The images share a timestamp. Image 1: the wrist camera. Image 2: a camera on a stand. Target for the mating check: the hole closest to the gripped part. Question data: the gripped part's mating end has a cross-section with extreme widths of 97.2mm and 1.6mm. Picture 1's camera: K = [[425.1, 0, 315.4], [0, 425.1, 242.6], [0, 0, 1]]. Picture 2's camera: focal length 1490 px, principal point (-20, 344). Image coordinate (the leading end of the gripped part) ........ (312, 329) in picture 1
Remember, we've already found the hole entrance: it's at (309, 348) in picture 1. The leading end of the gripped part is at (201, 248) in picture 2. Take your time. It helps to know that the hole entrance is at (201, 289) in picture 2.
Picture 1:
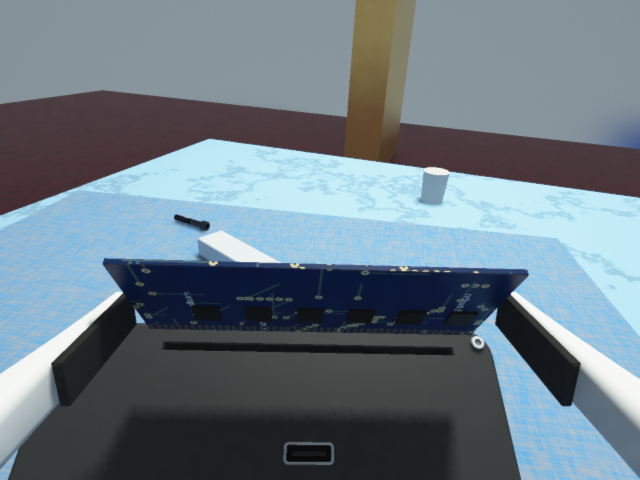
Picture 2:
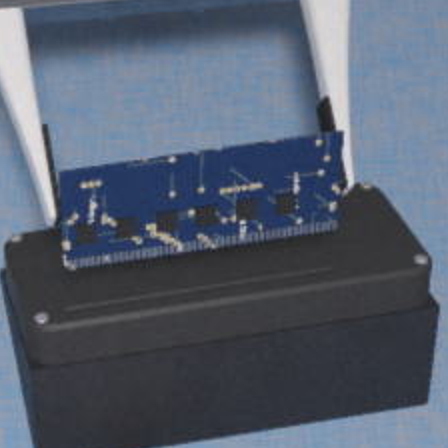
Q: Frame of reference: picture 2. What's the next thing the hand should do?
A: It's lined up and straight, so guide it straight in.
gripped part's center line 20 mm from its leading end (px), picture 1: (316, 301)
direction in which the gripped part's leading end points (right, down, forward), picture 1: [-0.05, 0.55, 0.84]
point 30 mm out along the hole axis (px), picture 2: (202, 217)
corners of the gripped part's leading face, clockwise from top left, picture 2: (70, 266), (328, 228), (330, 230), (71, 269)
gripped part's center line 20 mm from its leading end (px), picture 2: (201, 199)
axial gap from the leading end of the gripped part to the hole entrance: 17.3 mm
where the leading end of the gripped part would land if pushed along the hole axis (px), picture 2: (200, 289)
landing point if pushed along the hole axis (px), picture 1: (310, 349)
